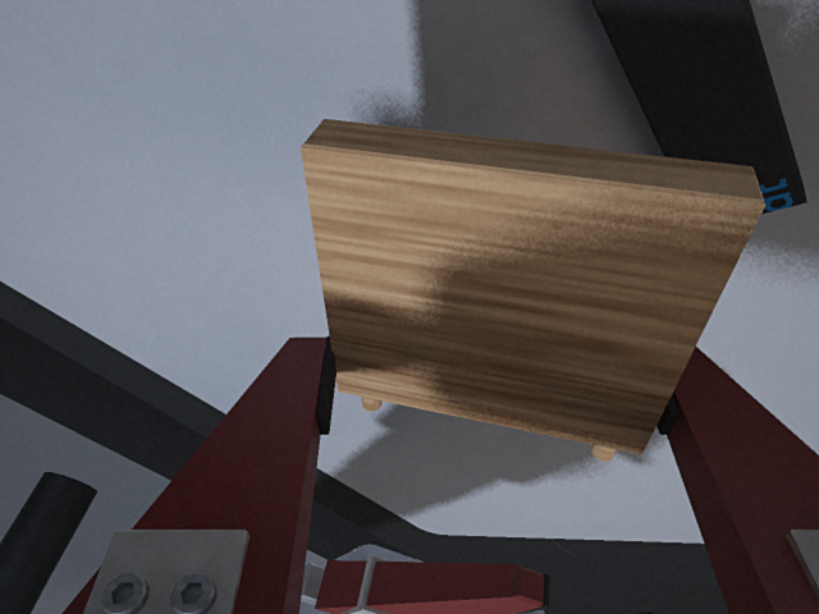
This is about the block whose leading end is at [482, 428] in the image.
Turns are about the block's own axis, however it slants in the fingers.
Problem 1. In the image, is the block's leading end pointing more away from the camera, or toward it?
away

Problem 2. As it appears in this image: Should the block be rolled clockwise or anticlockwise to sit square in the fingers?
anticlockwise

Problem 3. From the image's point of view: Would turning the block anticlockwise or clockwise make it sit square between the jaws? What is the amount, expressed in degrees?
anticlockwise, 15 deg
